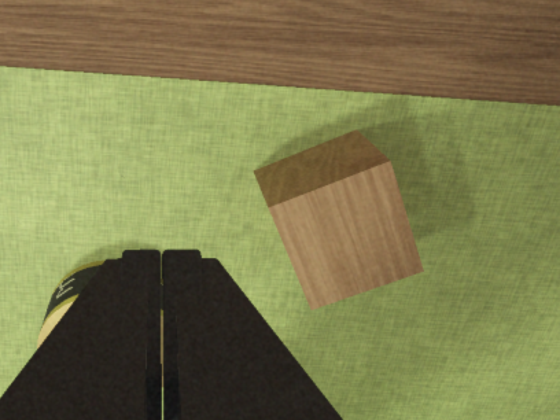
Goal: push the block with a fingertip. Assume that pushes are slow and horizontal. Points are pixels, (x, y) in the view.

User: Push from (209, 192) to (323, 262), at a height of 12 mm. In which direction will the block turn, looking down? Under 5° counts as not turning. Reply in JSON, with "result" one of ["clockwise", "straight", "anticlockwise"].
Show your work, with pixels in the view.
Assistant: In the view, it goes mostly right.
The center of mass is at (334, 218). Projected to the push's height, it's at (328, 209).
The push's line passes below the center of mass.
Pushing right, below the center of mass, turns it counterclockwise.
Answer: {"result": "anticlockwise"}
